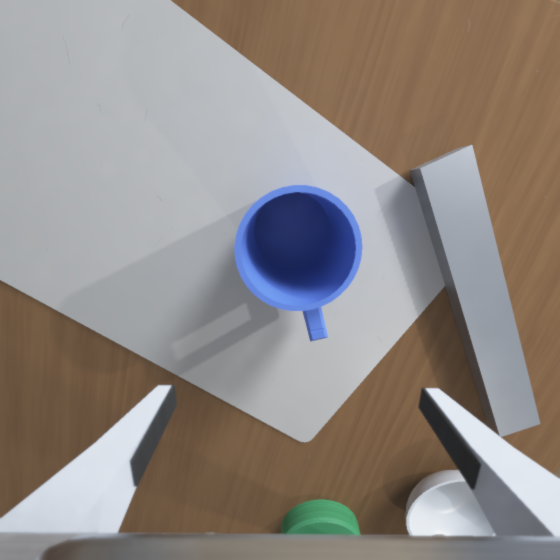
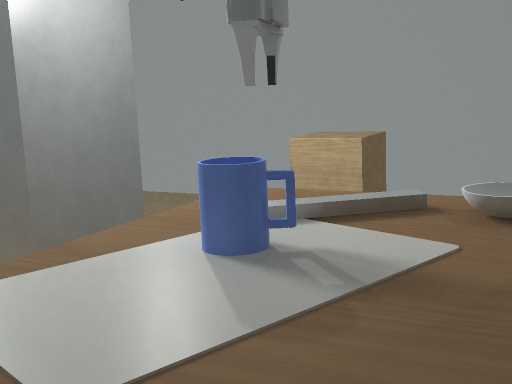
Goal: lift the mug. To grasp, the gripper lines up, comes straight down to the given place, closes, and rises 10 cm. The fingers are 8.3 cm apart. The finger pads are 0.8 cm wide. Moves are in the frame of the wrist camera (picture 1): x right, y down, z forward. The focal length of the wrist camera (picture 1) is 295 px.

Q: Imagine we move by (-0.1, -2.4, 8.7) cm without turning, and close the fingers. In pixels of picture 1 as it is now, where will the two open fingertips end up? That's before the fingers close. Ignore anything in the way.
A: (222, 302) and (353, 304)

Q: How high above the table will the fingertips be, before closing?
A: 7.1 cm

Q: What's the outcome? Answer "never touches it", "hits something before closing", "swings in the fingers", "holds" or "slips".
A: holds

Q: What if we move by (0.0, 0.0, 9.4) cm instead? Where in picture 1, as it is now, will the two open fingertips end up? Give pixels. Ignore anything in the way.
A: (226, 339) and (352, 340)

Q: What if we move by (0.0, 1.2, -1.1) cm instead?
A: (163, 447) and (436, 449)

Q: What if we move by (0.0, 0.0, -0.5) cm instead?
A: (169, 400) and (425, 403)

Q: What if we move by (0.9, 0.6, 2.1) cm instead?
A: (214, 390) and (416, 392)

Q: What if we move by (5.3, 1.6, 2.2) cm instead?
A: (322, 413) and (521, 415)

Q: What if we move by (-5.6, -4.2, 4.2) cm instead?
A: (89, 274) and (262, 276)

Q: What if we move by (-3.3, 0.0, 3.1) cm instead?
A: (126, 367) and (312, 369)
